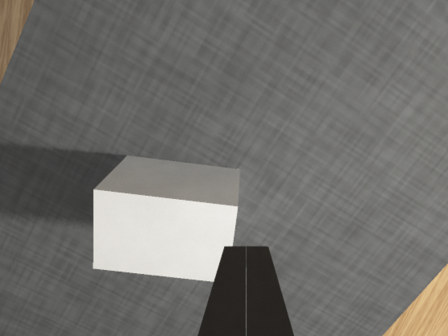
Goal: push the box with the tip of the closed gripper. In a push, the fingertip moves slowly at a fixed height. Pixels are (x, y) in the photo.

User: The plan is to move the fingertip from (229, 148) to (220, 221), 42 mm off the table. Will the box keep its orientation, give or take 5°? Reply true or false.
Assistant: false
